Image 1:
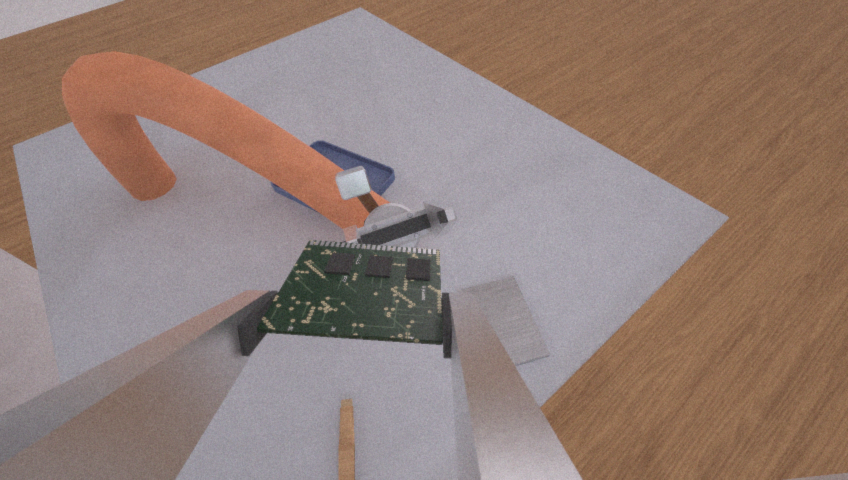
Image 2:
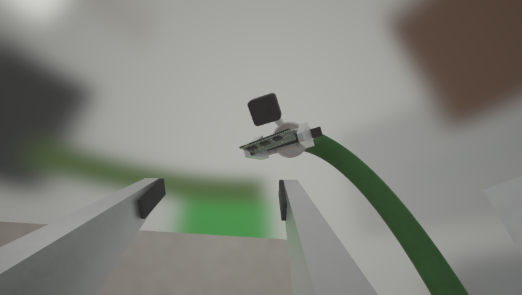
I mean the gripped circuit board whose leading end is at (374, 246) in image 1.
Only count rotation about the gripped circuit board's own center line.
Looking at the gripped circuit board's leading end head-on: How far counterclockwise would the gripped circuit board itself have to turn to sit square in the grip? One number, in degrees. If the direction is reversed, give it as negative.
-4
